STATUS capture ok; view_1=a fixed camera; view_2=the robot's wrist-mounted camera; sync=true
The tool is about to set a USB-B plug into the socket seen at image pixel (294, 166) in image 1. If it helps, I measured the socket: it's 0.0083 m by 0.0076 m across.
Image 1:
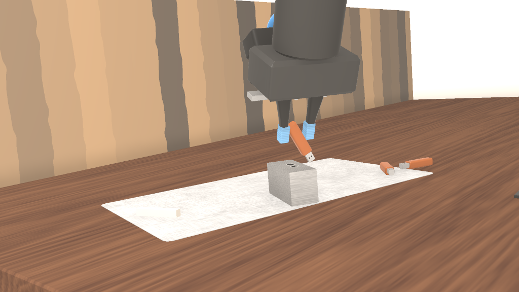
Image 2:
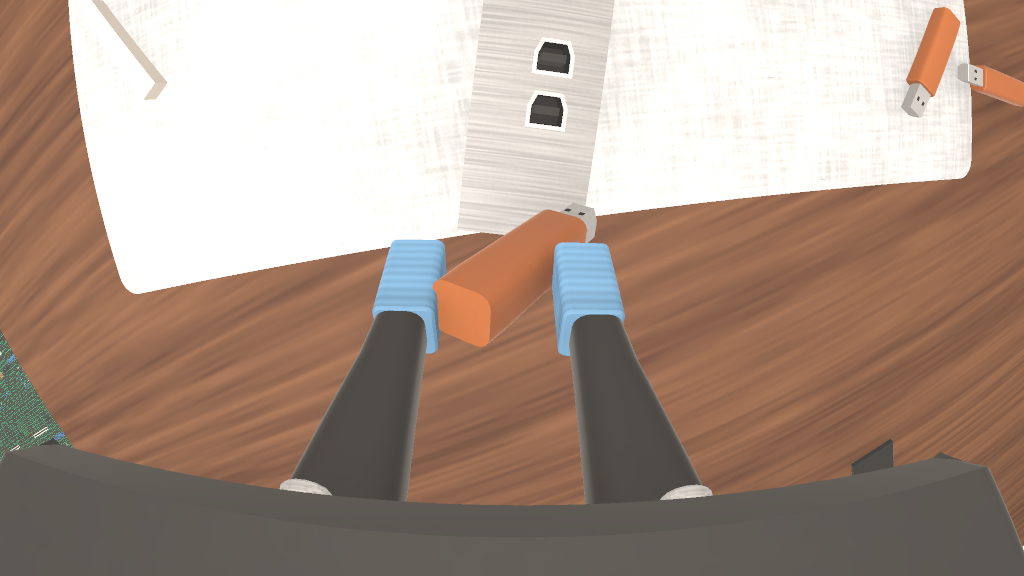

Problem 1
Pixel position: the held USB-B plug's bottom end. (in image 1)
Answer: (311, 159)
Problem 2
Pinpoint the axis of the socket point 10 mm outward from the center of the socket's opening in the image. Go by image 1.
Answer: (293, 157)
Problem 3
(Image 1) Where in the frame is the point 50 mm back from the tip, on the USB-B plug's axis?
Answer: (291, 126)
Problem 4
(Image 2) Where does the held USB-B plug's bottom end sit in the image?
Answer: (582, 218)
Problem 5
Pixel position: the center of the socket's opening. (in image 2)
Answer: (547, 110)
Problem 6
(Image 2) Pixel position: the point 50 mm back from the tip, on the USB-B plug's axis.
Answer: (467, 308)
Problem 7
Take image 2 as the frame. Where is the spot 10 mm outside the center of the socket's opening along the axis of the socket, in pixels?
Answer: (550, 110)
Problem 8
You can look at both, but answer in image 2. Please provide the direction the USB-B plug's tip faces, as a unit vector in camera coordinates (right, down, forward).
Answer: [0.50, -0.41, 0.76]
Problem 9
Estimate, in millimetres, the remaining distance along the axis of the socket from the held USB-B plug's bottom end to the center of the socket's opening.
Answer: 9.7 mm
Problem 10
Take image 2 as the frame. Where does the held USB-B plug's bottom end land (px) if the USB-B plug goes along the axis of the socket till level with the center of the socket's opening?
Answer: (576, 211)
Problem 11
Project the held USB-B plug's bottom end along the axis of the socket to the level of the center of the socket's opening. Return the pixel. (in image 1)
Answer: (311, 168)
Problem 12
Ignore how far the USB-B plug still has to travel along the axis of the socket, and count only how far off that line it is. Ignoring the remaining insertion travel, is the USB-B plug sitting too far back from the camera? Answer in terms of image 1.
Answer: No.
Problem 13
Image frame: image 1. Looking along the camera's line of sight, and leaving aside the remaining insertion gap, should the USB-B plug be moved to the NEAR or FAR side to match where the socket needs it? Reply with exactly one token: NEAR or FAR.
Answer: FAR
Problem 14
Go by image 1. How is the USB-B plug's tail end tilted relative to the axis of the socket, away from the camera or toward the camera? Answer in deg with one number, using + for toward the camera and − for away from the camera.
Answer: +23
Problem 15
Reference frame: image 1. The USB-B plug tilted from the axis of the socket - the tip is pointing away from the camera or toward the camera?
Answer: away
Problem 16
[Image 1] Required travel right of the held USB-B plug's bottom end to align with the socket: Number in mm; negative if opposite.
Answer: -19.8
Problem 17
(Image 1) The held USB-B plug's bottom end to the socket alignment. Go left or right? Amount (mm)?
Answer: left, 19.8 mm
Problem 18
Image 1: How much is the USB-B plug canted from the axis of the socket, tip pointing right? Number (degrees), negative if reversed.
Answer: +23
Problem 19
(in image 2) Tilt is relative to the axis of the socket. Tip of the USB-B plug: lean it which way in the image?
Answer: Left
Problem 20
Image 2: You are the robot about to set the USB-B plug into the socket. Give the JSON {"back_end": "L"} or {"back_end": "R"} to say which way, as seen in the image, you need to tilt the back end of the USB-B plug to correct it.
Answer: {"back_end": "R"}
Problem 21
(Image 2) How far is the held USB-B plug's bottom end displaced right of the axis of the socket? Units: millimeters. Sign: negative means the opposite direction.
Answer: +8.2
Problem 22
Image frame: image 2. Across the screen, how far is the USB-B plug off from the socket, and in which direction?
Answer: 8.2 mm to the right
